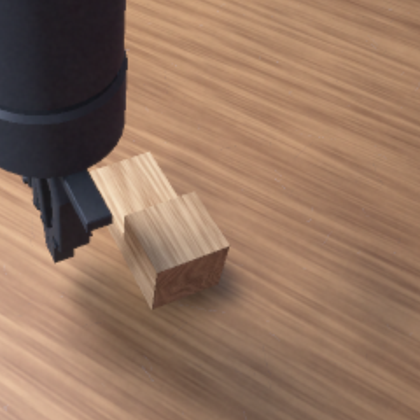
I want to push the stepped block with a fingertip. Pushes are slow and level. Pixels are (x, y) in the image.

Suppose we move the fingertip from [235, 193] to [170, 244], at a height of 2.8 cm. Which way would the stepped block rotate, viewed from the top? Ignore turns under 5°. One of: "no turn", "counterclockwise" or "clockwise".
clockwise
